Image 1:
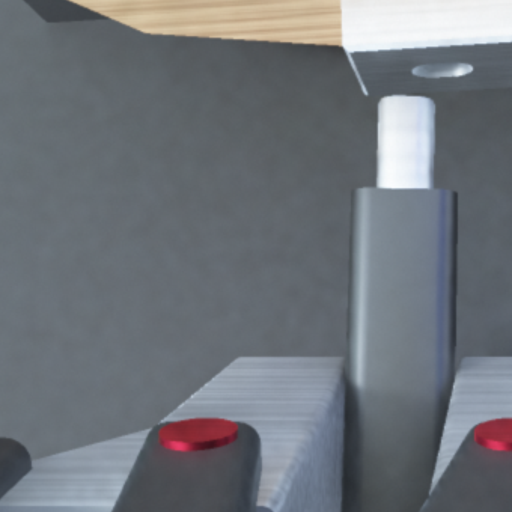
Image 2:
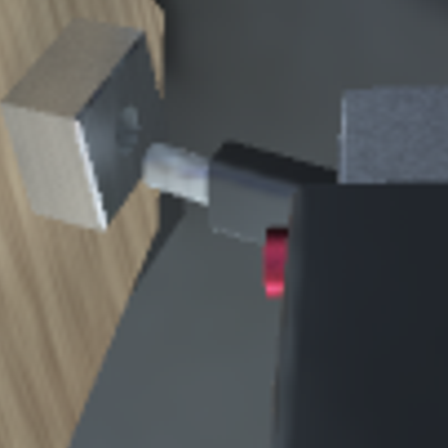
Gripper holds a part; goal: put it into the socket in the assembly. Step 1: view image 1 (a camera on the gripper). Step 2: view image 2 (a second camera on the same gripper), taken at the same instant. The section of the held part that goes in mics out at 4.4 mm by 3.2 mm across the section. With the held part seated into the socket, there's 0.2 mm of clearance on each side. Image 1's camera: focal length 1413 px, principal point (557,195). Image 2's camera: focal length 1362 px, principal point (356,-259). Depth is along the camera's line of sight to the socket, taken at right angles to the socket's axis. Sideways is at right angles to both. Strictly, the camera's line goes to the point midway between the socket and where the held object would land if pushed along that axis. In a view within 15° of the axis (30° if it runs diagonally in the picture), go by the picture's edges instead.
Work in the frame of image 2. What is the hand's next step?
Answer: Swing the part's back end 3 degrees up in the image and 3 degrees towards the camera, pivoting on its leading end. Turn it 5 degrees counterclockwise, as seen from its back end. Move the part 2.5 mm up in the image and 1.7 mm towards the camera. Then guide it straight in.
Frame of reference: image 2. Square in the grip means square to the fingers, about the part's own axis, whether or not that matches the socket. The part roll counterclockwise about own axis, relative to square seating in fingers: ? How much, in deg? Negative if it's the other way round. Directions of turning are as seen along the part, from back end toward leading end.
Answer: -5
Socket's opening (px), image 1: (442,70)
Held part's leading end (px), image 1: (407,101)
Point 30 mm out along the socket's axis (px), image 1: (462,446)
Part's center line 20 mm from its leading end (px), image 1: (401,352)
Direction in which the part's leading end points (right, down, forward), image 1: [0.00, -0.98, 0.21]
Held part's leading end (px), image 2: (151,163)
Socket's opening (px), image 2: (127,130)
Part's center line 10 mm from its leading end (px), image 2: (242,190)
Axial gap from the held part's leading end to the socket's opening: 2.7 mm
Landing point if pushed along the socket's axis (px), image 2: (128,158)
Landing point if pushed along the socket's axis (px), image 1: (405,69)
